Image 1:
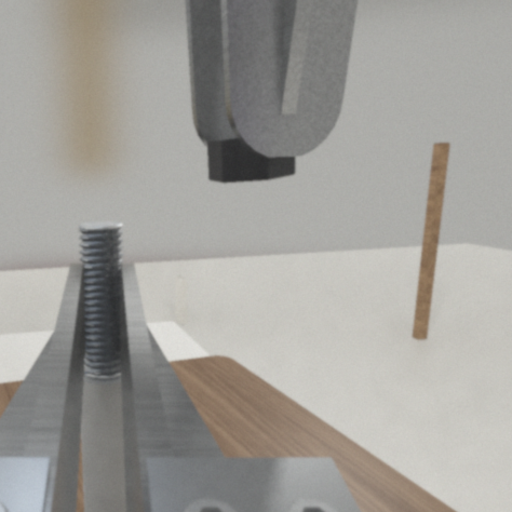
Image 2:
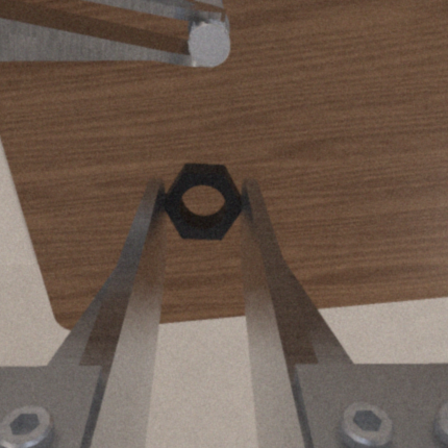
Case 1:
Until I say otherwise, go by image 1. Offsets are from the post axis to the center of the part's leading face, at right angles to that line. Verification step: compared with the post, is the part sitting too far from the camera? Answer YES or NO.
YES
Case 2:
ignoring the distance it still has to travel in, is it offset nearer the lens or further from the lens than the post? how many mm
further from the lens, 8.4 mm
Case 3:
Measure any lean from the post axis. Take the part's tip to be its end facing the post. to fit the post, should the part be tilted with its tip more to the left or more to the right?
left
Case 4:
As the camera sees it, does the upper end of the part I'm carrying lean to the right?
No
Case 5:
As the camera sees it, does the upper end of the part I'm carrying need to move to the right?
Yes
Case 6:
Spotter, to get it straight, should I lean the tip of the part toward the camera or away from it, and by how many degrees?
Toward the camera, 3°
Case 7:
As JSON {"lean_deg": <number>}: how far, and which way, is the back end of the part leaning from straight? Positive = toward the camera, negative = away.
{"lean_deg": 3}
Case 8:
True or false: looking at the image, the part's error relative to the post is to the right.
True
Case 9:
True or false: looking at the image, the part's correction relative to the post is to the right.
False
